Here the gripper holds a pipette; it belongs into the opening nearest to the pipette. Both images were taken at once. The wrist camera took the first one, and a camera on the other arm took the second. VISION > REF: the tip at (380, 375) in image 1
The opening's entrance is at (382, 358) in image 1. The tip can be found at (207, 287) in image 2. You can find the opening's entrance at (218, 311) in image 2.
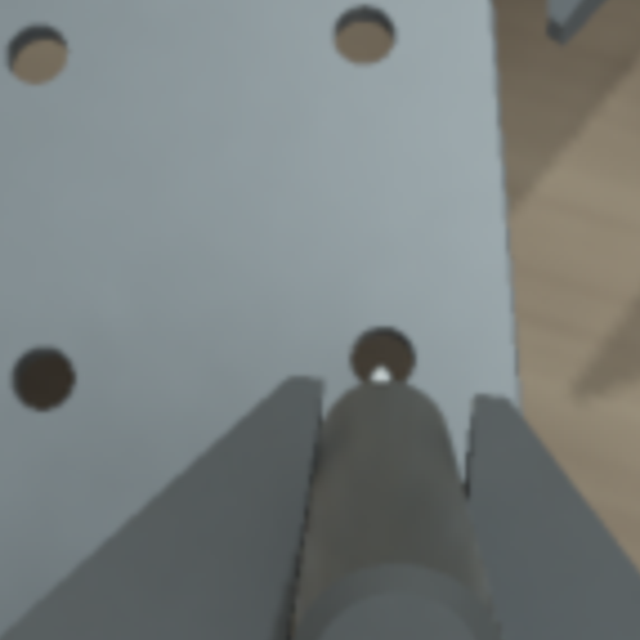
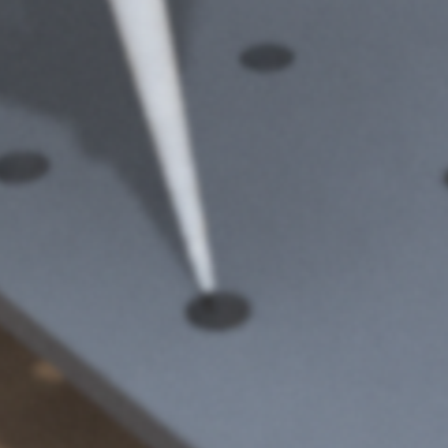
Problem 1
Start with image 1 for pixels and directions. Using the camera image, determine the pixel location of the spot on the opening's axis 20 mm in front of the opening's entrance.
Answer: (386, 312)
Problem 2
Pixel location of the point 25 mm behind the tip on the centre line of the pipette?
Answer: (383, 418)
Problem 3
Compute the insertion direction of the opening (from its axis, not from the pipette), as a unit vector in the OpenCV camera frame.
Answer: [-0.10, 0.17, 0.98]
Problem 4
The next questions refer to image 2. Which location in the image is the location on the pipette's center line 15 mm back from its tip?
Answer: (166, 117)
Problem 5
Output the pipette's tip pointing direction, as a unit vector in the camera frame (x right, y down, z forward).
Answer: [0.20, 0.86, 0.48]
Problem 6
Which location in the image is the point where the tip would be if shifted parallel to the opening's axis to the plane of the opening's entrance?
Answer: (208, 300)
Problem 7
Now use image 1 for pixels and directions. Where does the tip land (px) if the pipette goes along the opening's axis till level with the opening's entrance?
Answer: (380, 377)
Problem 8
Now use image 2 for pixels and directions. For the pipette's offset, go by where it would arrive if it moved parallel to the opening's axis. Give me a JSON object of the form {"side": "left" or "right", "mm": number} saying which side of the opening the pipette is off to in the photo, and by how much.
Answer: {"side": "left", "mm": 0.8}
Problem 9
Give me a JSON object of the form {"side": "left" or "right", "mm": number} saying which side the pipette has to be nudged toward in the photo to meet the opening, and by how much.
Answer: {"side": "right", "mm": 0.8}
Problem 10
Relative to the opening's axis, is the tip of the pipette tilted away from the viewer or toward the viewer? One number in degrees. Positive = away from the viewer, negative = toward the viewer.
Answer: -15
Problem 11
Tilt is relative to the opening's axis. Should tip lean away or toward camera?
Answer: away
